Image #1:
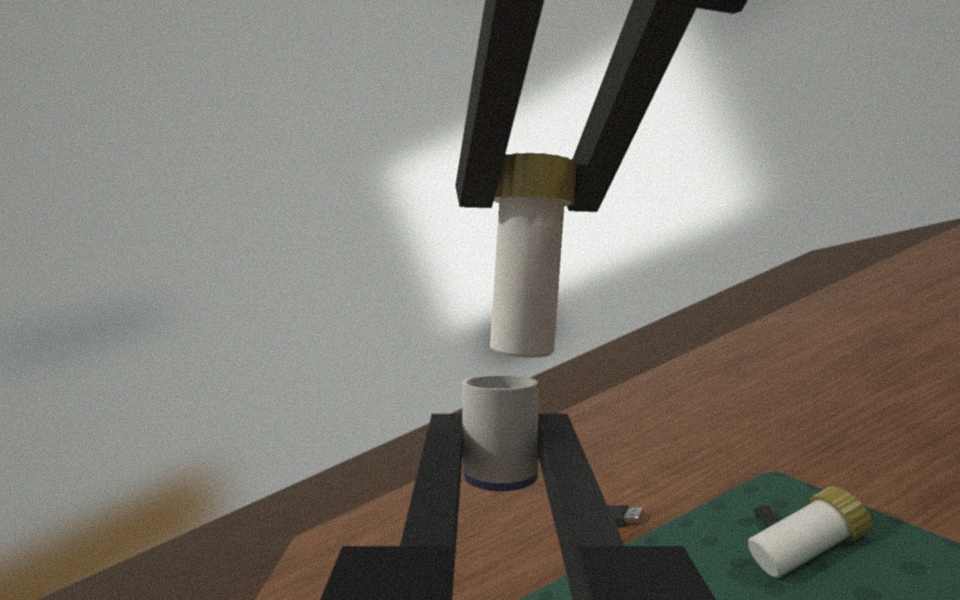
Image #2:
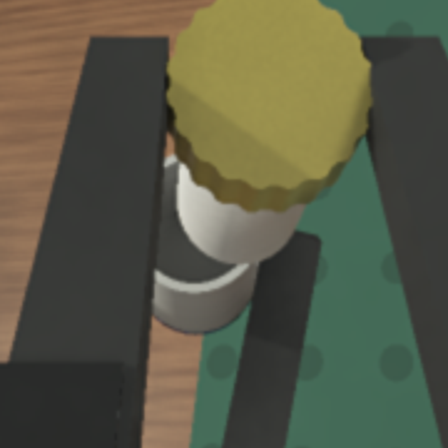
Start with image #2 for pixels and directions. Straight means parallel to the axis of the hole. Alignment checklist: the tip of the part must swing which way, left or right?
right
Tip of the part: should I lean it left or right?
Right.
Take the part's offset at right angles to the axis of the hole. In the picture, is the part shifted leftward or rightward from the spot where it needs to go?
It's shifted rightward.
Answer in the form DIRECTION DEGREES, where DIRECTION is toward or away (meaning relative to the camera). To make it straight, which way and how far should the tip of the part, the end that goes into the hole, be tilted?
toward 5
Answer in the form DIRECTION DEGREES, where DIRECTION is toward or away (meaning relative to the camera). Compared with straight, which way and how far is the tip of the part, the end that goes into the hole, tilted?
away 5
